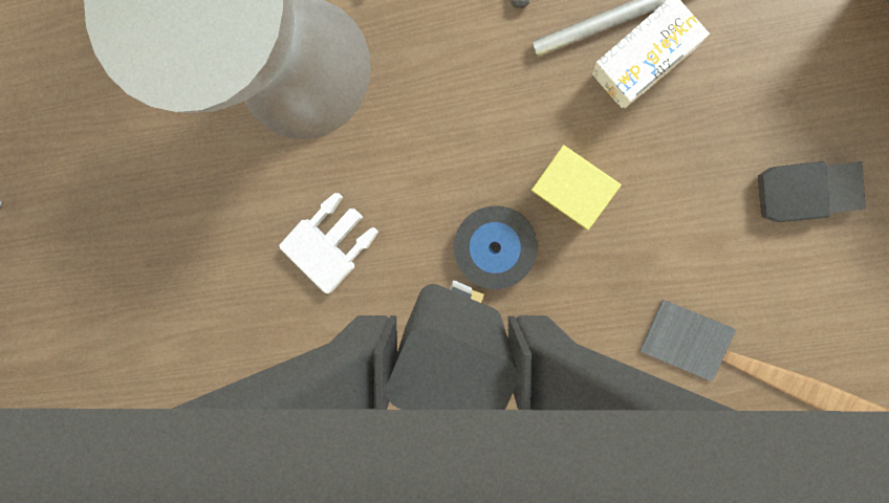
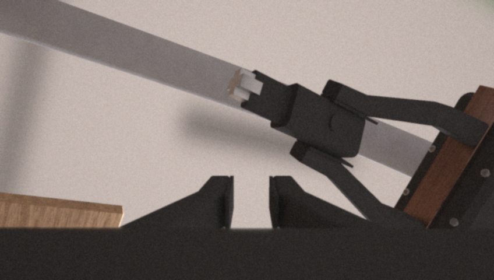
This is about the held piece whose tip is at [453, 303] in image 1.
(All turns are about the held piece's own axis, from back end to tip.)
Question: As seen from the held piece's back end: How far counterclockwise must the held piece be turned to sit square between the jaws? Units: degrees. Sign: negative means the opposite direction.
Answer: 23
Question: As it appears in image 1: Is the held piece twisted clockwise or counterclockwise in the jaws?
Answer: clockwise
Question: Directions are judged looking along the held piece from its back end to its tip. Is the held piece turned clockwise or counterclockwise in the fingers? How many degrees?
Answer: 23 degrees clockwise
